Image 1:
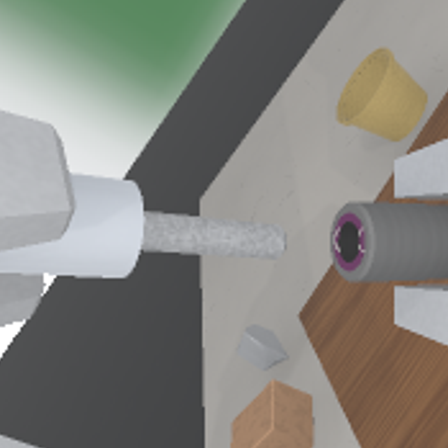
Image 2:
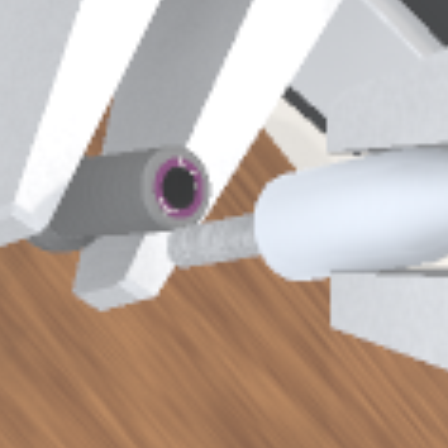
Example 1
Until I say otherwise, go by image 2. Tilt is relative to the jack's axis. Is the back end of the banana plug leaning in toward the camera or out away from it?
toward

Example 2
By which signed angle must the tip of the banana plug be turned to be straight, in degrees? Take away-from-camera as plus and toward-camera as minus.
-2°

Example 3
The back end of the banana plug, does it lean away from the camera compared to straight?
No

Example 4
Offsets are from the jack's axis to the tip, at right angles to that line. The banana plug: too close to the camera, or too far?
Too close

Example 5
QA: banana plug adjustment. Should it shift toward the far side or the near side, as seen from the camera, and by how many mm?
Far side, 4.2 mm

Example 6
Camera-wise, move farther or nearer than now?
Farther

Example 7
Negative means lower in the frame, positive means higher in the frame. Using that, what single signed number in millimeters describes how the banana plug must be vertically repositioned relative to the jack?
+6.2 mm

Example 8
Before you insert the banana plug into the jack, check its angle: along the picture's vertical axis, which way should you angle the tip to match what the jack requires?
Up
